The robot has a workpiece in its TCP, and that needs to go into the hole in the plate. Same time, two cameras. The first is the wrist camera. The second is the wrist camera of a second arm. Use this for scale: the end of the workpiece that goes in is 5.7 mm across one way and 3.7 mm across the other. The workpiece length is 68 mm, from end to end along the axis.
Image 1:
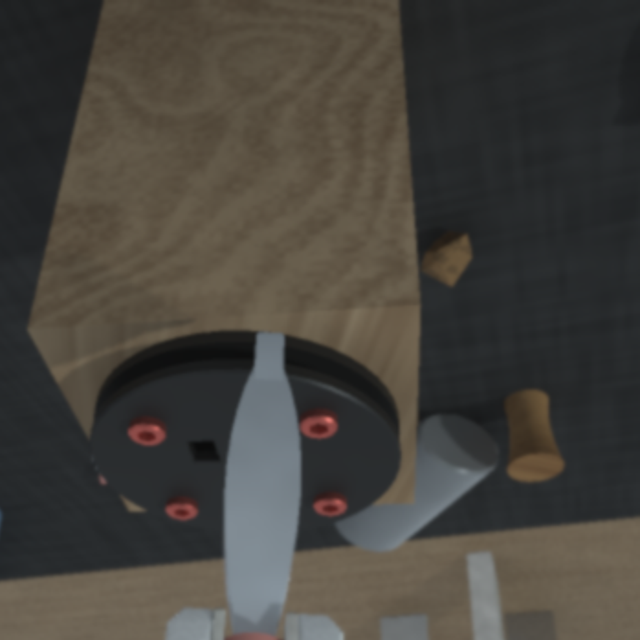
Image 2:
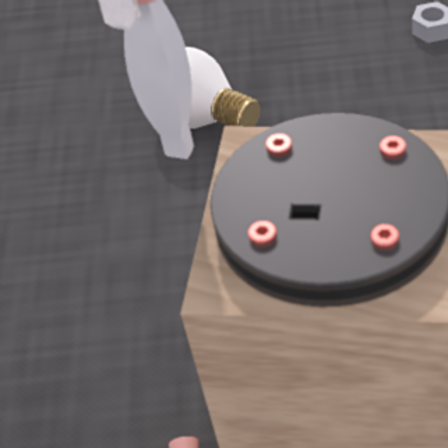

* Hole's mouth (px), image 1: (203, 452)
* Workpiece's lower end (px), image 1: (269, 343)
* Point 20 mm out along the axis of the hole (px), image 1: (194, 558)
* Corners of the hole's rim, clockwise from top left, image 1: (187, 442), (213, 441), (219, 461), (194, 462)
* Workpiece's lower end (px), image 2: (180, 153)
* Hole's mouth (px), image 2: (304, 211)
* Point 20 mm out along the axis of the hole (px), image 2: (296, 144)
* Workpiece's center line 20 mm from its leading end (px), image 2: (163, 84)
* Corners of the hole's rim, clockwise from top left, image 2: (291, 204), (320, 204), (318, 219), (289, 218)
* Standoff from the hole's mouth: 2.3 mm
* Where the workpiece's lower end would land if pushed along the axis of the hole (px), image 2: (181, 160)
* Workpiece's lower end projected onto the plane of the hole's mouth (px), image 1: (270, 330)
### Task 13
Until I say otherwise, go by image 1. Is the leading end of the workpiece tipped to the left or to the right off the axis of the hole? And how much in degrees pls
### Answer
0°
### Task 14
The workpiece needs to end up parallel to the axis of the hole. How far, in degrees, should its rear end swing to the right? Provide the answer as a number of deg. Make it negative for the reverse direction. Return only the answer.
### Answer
0
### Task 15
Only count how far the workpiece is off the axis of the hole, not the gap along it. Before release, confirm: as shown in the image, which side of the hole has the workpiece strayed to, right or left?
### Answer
Right
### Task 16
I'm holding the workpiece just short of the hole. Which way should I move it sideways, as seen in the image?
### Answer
Left.
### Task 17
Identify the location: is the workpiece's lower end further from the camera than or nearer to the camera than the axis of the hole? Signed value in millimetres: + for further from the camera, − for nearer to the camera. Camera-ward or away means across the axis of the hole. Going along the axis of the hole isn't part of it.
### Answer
-33.3
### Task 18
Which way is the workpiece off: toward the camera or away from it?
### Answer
Toward the camera, 33.3 mm.
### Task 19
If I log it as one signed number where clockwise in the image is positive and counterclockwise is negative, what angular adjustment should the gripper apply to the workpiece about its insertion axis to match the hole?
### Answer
-10°
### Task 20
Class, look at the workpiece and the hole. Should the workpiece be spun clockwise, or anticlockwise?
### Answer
anticlockwise
